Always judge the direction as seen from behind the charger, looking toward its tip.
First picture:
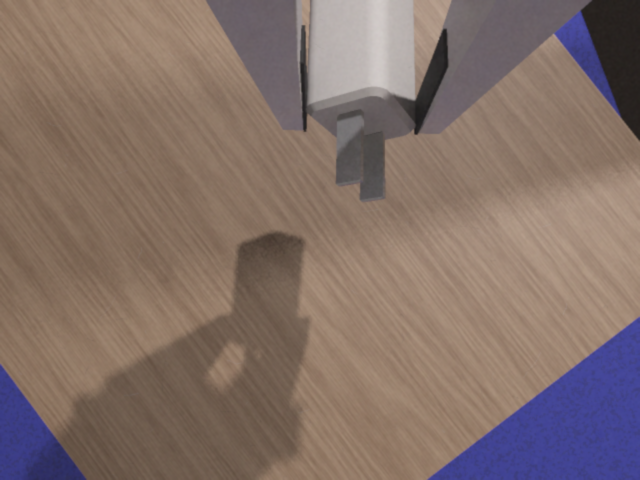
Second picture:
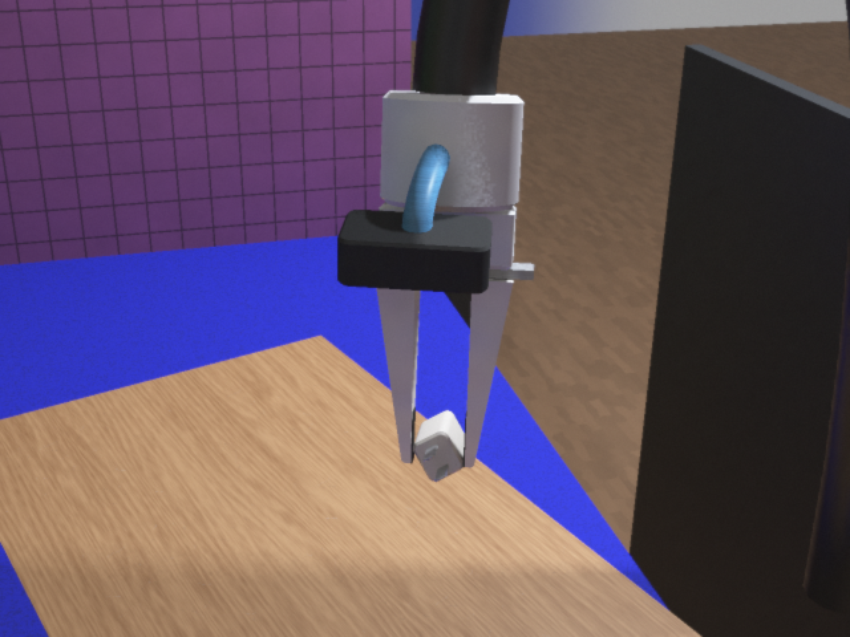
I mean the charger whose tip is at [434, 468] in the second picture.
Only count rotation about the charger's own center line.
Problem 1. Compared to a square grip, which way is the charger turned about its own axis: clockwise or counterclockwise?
Clockwise
